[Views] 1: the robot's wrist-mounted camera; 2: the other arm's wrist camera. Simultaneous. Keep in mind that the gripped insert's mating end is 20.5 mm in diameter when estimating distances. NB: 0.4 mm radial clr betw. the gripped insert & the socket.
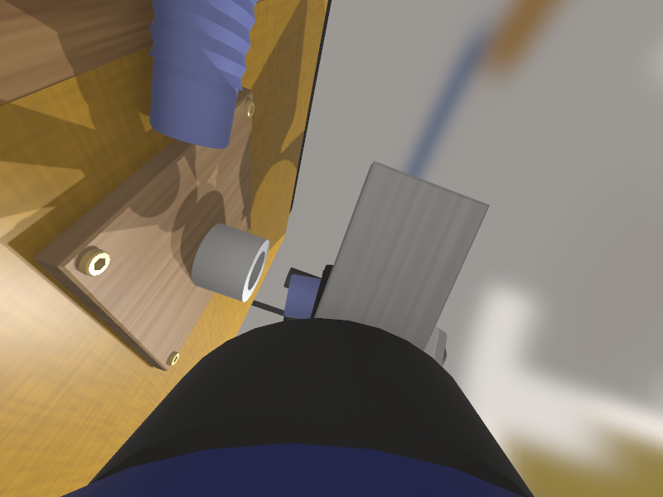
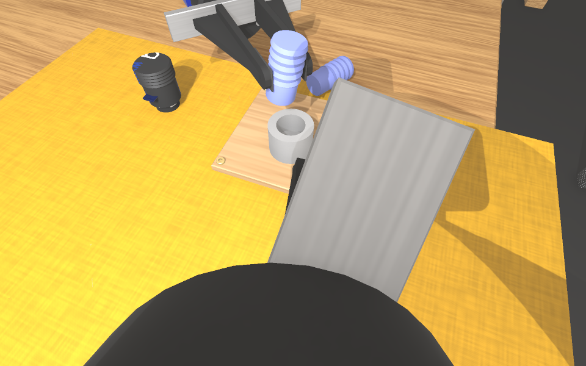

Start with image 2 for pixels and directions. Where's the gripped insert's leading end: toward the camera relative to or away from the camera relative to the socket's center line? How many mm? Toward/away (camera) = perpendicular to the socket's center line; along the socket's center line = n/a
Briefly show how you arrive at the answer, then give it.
Image 2: leading end at (280, 96), socket at (290, 124)
Image 1: leading end at (288, 294), socket at (256, 270)
Let g be the gap along the axis, d the offset away from image 2's camera, and s the offset to the right in image 2
s ≈ -7.1 mm
In image 2 it looks 19.4 mm out along the axis: 0.71 g + 0.71 d + 0.01 s = 19.4
In image 1 it looks 17.8 mm out along the axis: 0.98 g - 0.18 d + 0.02 s = 17.8
Solving: g = 19.7 mm, d = 7.7 mm
Answer: 7.7 mm away
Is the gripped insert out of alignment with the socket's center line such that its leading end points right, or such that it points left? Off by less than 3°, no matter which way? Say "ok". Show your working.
Leading end at (280, 96)
30 mm back along its center line: (287, 57)
If it were straight, that would be at (279, 57)
The difference has a component of 8.0 px right
At about 1.64 px/mm, that's 8.0 / 1.64 = 4.9 mm
Its tail end leans asin(4.9 / 30) = 9° that way, so its leading end points left
Answer: Left
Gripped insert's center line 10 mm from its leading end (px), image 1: (308, 298)
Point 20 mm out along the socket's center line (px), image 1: (293, 283)
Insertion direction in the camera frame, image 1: [-0.94, -0.34, -0.06]
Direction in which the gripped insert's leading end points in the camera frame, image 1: [-0.98, -0.19, -0.10]
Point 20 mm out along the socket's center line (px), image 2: (290, 103)
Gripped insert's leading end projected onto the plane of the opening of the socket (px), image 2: (281, 117)
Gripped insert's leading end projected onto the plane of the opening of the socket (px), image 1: (248, 281)
